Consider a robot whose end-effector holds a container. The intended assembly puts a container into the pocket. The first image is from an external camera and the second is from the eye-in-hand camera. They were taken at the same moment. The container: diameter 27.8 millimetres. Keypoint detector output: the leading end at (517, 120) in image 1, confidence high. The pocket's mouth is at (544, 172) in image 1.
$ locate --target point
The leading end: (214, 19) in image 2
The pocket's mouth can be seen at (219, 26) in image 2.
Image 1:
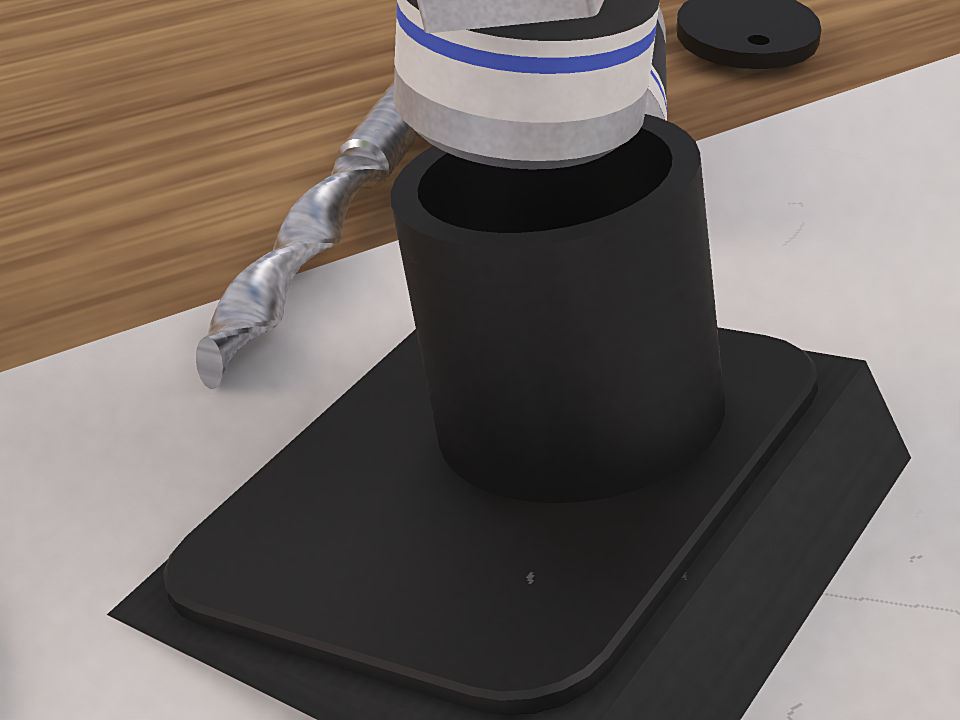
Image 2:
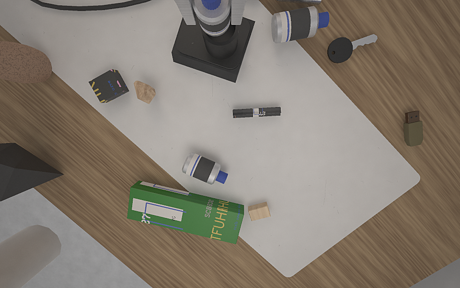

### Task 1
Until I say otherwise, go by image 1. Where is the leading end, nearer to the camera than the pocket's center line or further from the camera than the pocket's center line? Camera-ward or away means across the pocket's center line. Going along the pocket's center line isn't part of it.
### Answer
nearer

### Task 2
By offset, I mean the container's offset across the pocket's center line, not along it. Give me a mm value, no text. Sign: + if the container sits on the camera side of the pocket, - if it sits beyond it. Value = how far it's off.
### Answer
3.6

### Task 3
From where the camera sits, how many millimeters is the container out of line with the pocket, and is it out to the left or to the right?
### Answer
2.1 mm, to the left

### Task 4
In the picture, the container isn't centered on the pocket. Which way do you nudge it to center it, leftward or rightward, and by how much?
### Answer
Rightward, 2.1 mm

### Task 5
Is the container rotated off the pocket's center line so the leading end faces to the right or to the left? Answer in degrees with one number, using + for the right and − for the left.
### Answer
-12

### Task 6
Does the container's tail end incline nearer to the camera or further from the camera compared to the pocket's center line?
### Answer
nearer

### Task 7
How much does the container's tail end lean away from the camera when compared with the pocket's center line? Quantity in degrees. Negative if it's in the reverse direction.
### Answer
-3

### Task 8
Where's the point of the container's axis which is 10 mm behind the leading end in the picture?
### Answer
(524, 35)

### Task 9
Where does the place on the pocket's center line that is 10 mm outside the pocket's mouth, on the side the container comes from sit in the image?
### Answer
(532, 92)

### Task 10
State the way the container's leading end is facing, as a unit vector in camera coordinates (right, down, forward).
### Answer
[-0.07, 0.84, 0.54]

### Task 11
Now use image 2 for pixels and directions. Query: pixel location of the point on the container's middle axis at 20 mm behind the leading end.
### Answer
(213, 11)

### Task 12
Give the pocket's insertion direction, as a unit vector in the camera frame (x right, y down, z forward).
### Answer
[0.00, -0.04, 1.00]

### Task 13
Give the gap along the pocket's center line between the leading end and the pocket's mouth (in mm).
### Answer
8.4

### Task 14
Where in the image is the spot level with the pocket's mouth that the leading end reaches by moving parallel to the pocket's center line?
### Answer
(215, 25)

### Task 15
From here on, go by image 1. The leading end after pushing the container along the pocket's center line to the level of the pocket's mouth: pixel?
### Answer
(528, 188)

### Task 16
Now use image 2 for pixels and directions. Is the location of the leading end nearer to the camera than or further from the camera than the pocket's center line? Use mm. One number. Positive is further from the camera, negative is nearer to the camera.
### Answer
1.5

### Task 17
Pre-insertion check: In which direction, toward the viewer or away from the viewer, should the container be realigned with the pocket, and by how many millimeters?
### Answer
Toward the viewer, 1.5 mm
